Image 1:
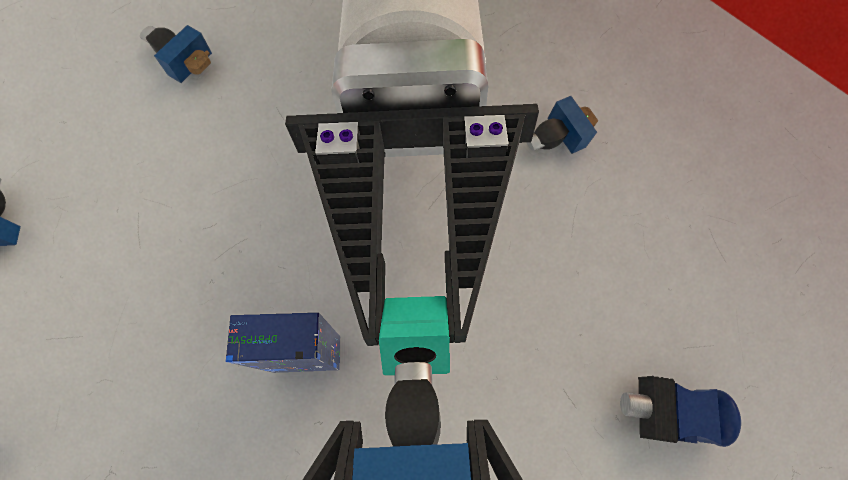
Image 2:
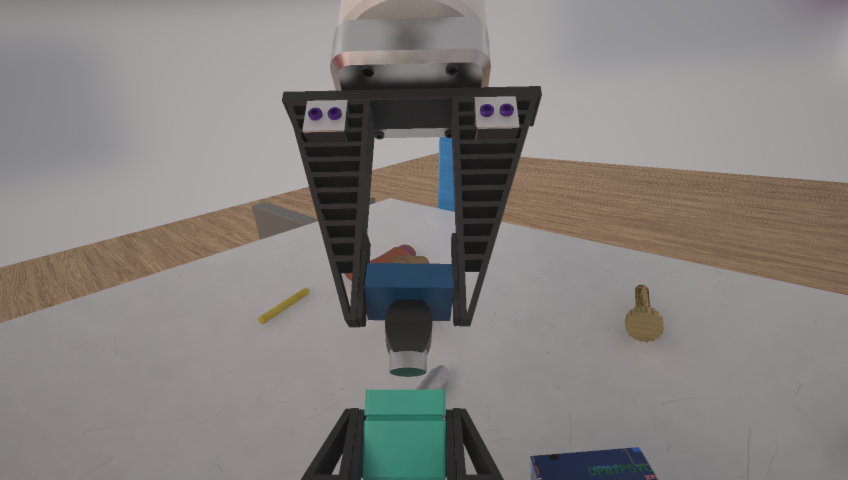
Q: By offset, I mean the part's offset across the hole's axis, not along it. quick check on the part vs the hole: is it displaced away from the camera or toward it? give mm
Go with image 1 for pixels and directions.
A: toward the camera, 1.4 mm
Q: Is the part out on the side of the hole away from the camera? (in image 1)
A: No
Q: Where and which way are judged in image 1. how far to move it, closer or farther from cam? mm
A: farther, 1.4 mm
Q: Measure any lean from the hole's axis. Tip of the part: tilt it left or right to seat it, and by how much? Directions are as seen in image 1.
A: Right by 2°
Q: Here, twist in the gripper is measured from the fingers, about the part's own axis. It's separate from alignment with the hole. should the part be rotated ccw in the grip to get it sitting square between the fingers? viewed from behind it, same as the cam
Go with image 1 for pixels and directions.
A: no
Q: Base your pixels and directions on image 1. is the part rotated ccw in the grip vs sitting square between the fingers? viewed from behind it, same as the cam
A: yes
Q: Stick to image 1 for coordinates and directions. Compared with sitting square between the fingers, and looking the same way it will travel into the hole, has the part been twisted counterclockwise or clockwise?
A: counterclockwise
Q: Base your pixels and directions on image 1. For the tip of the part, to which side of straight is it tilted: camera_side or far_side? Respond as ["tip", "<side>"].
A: ["tip", "camera_side"]
